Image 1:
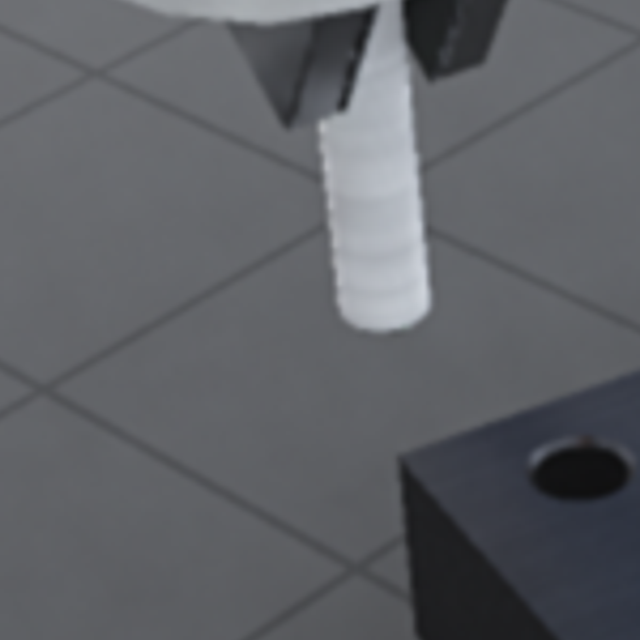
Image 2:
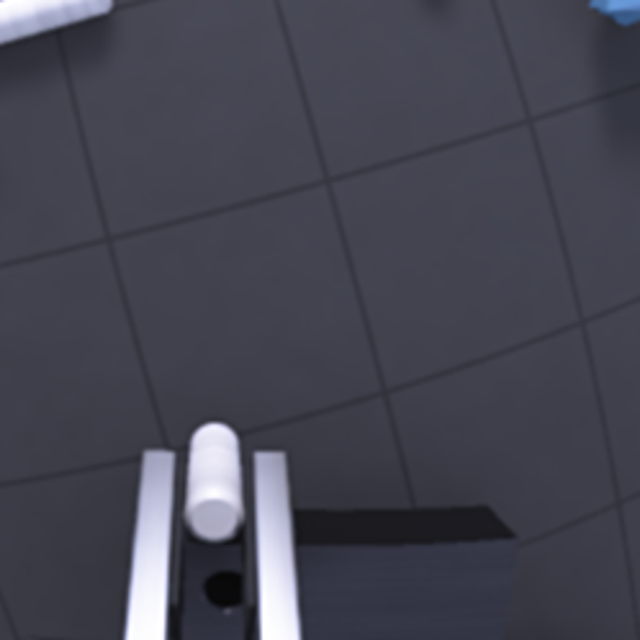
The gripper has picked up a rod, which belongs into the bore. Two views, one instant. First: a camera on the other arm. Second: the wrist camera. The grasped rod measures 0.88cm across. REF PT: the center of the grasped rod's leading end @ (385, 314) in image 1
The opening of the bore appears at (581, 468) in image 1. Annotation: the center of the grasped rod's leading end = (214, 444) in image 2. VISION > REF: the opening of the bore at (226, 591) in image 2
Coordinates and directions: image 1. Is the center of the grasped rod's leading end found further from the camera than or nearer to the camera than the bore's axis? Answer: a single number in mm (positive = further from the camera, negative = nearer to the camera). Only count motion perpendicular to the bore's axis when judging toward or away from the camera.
28.0
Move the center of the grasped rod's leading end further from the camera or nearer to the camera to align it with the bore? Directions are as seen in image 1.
Nearer
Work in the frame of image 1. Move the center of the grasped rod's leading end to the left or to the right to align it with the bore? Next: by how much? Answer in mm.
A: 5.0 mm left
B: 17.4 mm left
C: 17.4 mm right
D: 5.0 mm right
C
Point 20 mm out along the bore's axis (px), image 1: (569, 287)
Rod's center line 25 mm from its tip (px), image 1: (363, 96)
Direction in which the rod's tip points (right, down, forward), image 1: [0.08, 0.85, 0.52]
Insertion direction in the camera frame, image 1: [0.08, 0.85, 0.53]
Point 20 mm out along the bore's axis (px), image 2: (227, 639)
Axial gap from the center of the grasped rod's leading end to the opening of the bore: 0.2 mm
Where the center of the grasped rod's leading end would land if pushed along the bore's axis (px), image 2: (214, 443)
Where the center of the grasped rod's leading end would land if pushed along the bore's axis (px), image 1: (385, 316)
